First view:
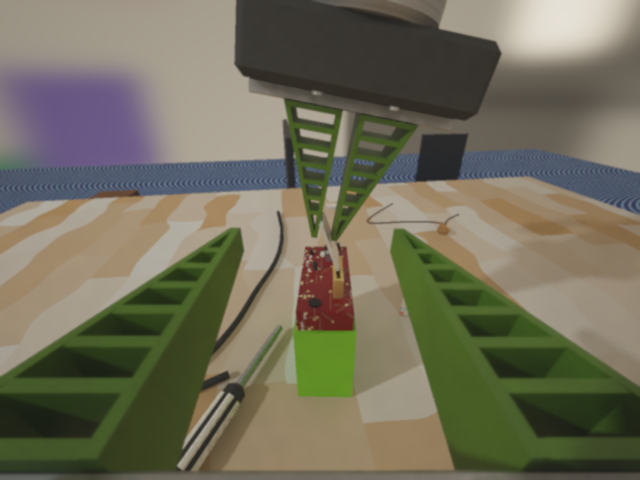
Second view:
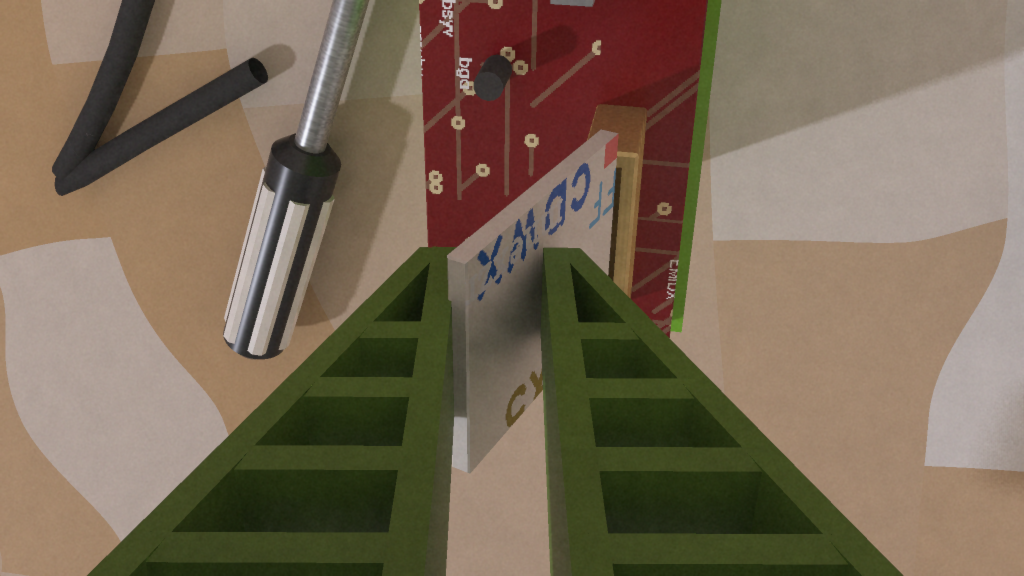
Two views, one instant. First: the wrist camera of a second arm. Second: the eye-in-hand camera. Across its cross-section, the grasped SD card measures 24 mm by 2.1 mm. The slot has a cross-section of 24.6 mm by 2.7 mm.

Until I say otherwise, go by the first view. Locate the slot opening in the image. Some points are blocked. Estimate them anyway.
(338, 267)

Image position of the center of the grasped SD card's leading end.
(337, 260)

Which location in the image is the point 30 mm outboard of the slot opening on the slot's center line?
(339, 224)

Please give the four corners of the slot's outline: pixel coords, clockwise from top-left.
(335, 256), (339, 256), (340, 278), (336, 278)

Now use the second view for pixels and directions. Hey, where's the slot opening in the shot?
(603, 260)

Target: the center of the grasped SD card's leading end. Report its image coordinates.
(603, 227)

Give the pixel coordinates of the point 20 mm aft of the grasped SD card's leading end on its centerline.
(520, 310)

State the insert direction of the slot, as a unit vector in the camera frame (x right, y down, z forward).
[0.18, -0.52, 0.83]

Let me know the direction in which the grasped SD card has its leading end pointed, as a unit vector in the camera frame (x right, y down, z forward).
[0.48, -0.46, 0.75]

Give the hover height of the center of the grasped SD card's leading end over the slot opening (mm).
1.5 mm

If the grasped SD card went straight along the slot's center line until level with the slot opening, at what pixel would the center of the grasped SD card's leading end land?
(605, 221)

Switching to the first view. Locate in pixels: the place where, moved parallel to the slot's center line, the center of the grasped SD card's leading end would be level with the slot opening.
(337, 262)

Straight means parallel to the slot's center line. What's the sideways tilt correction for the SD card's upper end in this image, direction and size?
Right, 19°

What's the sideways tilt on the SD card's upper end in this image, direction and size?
Left, 19°

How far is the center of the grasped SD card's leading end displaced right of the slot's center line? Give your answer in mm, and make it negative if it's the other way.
-0.4

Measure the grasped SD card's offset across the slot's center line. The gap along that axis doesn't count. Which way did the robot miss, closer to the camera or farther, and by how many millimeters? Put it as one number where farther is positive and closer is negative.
+5.2 mm

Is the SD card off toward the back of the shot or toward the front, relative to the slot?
Toward the back
